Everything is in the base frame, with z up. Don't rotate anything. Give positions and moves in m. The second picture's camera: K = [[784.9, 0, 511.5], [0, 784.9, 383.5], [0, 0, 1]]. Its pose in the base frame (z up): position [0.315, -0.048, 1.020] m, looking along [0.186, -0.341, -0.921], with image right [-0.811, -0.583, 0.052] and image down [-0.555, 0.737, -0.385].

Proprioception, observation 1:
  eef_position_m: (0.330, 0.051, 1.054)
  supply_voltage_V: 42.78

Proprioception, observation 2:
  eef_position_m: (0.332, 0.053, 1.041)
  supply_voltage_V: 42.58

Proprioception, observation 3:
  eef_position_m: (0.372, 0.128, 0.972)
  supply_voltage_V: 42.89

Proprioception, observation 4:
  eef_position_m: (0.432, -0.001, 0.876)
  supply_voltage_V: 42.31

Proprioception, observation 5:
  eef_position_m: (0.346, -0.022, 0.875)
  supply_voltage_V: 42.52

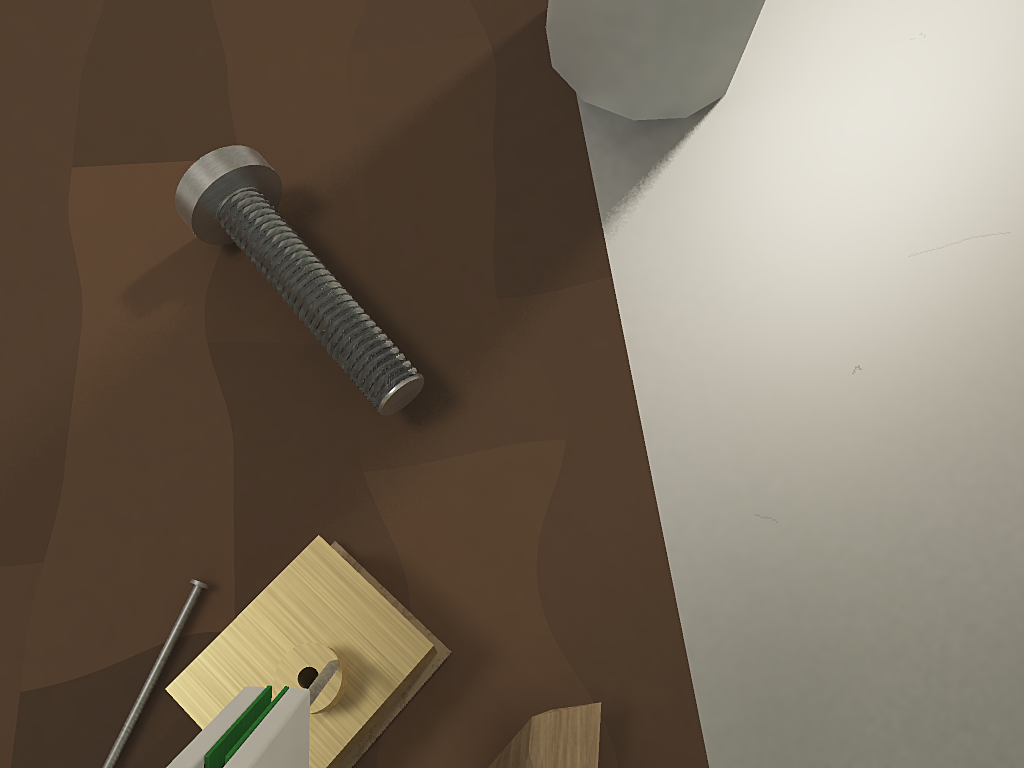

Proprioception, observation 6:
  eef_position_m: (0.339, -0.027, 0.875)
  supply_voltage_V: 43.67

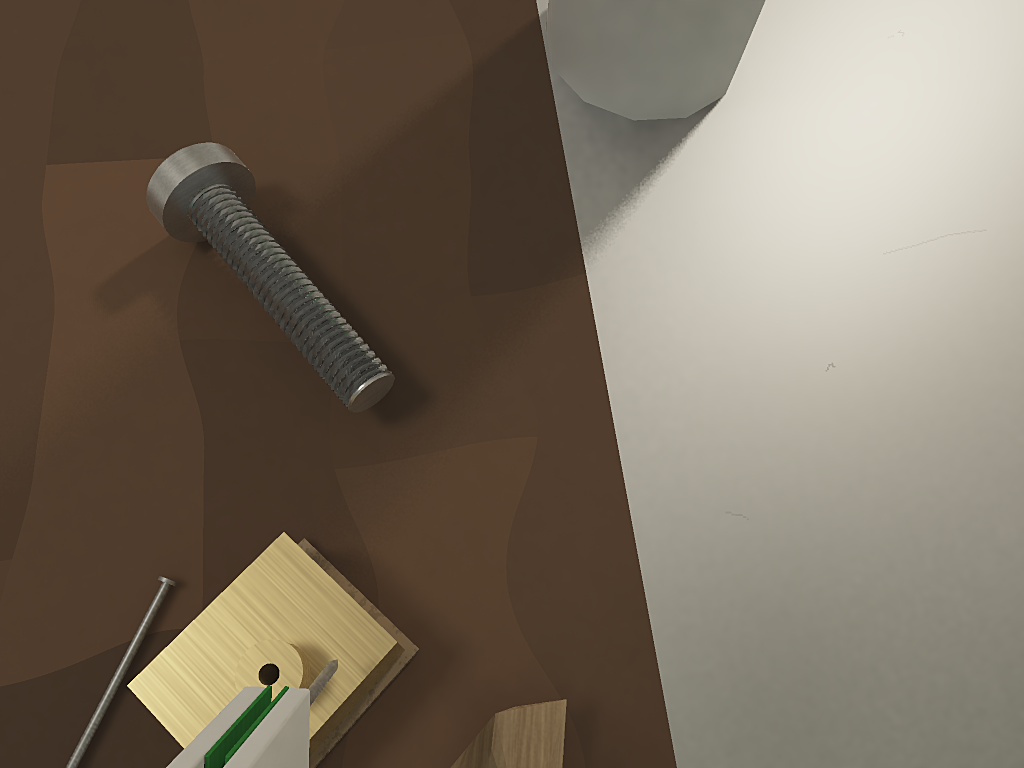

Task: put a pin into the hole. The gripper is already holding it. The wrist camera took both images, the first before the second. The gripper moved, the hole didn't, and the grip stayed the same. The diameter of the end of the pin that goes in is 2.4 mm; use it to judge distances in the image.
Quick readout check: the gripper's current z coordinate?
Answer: 0.875 m
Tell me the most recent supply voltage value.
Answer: 43.67 V
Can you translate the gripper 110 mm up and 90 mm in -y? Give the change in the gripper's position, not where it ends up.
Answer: (0.000, -0.090, 0.110)
